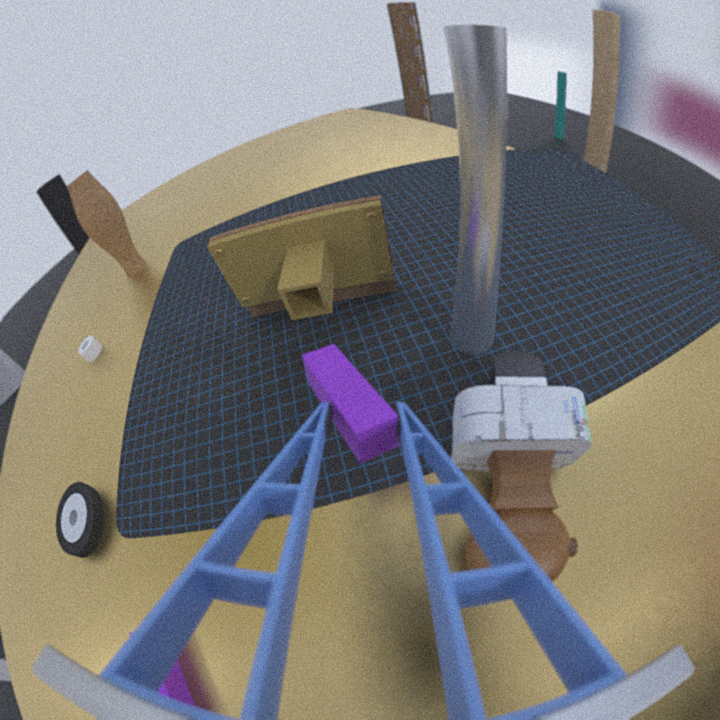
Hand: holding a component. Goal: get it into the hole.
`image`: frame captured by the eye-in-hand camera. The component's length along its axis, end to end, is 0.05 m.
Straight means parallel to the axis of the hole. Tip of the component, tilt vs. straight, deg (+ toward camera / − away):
-25°

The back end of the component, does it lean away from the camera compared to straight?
No

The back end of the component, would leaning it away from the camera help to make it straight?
Yes

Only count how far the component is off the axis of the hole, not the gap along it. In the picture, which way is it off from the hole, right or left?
right

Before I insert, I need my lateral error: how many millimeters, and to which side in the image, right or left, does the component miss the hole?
9 mm, right

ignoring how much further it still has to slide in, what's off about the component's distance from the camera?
it's too far

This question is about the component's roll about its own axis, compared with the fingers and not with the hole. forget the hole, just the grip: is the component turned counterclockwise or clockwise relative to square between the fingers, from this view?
counterclockwise

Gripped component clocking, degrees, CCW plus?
+5°

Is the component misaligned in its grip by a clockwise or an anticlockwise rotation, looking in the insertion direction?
Anticlockwise

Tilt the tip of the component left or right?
Right

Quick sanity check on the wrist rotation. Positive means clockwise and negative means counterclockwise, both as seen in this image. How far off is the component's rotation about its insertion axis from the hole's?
11°

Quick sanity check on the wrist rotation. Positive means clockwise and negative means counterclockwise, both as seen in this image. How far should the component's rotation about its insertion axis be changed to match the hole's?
-11°
